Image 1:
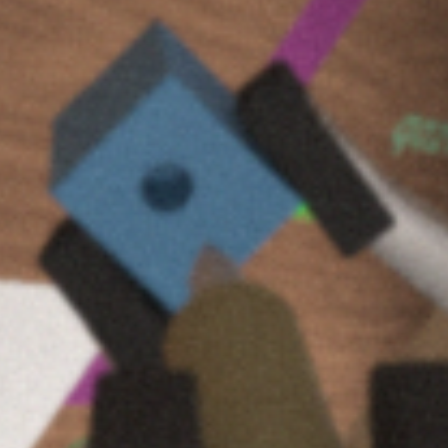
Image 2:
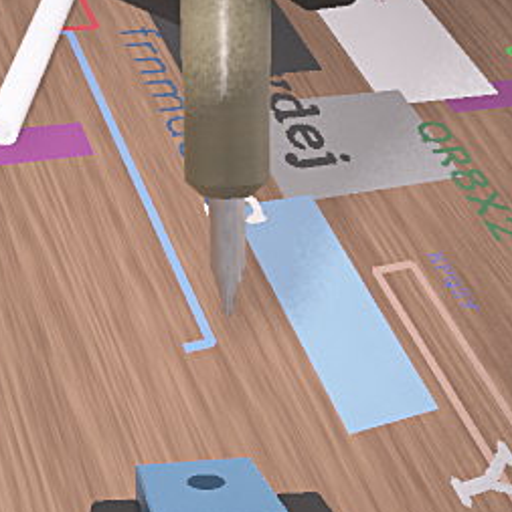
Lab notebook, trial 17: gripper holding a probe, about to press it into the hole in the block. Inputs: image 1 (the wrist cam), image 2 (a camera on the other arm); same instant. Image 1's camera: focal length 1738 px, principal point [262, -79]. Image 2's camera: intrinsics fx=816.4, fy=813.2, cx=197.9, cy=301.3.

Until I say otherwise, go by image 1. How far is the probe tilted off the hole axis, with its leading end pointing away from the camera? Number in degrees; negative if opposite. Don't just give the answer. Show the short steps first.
If it were straight, the probe would be seen about 19° from end-on
It's seen about 26° from end-on
Its rear end leans 26 - 19 = 7° away from the camera, so its leading end points toward the camera
Answer: -7
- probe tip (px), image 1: [206, 245]
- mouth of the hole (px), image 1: [166, 187]
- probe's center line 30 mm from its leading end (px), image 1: [251, 408]
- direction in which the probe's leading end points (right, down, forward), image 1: [-0.15, -0.24, 0.96]
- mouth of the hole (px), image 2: [205, 481]
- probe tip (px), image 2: [228, 315]
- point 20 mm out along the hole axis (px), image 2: [207, 350]
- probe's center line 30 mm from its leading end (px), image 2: [226, 99]
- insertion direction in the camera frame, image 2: [-0.01, 0.98, 0.18]
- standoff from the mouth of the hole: 25.2 mm
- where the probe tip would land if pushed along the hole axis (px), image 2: [226, 481]
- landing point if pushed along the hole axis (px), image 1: [189, 171]
